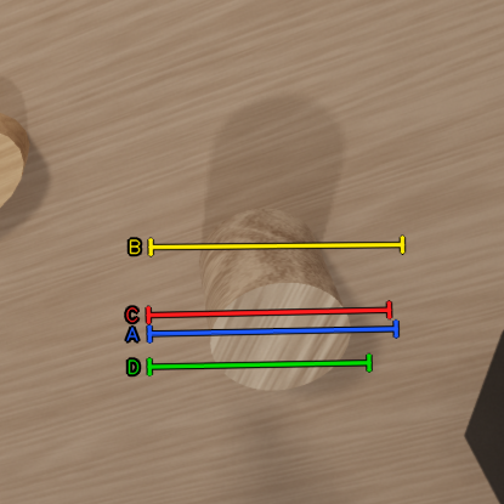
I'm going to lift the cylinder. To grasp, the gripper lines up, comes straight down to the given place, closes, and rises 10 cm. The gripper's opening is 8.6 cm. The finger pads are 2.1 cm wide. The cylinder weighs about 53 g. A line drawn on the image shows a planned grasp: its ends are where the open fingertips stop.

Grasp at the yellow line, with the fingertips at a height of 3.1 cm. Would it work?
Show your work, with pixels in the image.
Open fingertips: [150, 247] and [402, 244]
Way in: clear.
The fingers overlap it by 1.9 cm from their tips.
They meet a corner or a slope.
That's too steep for friction to hold.
Answer: No.
